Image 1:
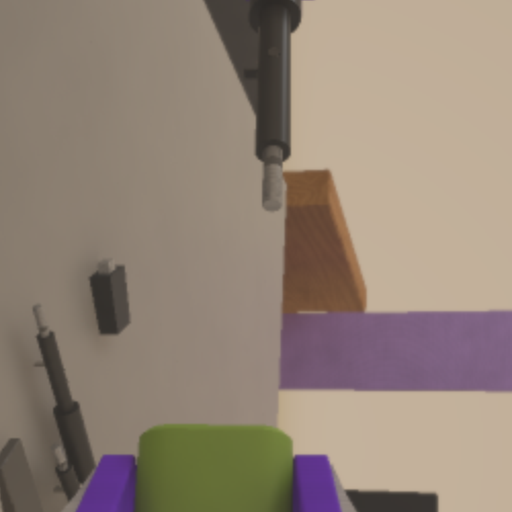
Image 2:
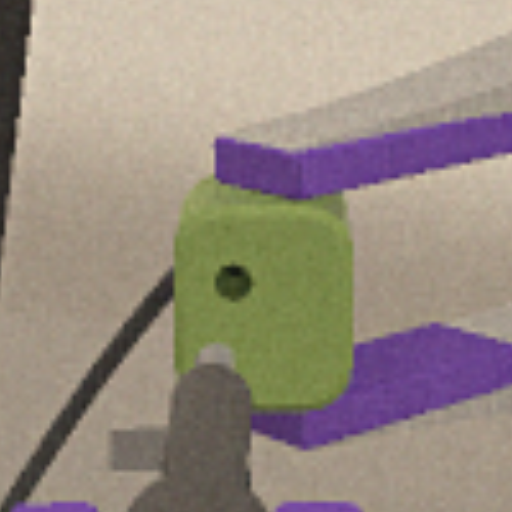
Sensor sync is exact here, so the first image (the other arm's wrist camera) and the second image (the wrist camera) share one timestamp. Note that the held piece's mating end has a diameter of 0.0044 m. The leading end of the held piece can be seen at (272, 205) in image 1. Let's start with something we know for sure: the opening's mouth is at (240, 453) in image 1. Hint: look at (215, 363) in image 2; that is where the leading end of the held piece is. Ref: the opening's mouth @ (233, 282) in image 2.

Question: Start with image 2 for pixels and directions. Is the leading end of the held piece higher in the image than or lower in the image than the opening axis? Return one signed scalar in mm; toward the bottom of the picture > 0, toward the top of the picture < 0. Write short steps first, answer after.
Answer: Tip at (215, 363), opening at (233, 282)
Gap along the axis ≈ 58.0 mm
Pushed straight in, it lands at (230, 243)
Its miss has a component of 39.1 px toward the top of the picture
Scale that way ≈ 7.37 px/mm
Offset = 39.1 / 7.37 = 5.3 mm
Answer: -5.3
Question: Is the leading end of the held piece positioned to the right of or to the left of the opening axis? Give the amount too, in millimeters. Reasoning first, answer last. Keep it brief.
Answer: Tip at (215, 363), opening at (233, 282)
Gap along the axis ≈ 58.0 mm
Pushed straight in, it lands at (230, 243)
Its miss has a component of 3.7 px to the left
Scale that way ≈ 7.54 px/mm
Offset = 3.7 / 7.54 = 0.5 mm
Answer: left, 0.5 mm
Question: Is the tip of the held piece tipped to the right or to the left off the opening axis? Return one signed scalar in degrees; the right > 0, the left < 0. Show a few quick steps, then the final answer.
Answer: Tip at (215, 363)
30 mm back along its center line: (207, 451)
If it were straight, that would be at (205, 450)
The difference has a component of 1.4 px to the right
At about 10.65 px/mm, that's 1.4 / 10.65 = 0.1 mm
Its back end leans asin(0.1 / 30) = 0° that way
Answer: 0
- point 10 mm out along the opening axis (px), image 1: (241, 406)
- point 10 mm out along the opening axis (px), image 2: (231, 301)
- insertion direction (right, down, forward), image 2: [0.03, -0.31, 0.95]
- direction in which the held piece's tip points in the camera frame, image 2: [0.02, -0.32, 0.95]
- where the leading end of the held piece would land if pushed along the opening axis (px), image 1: (267, 454)
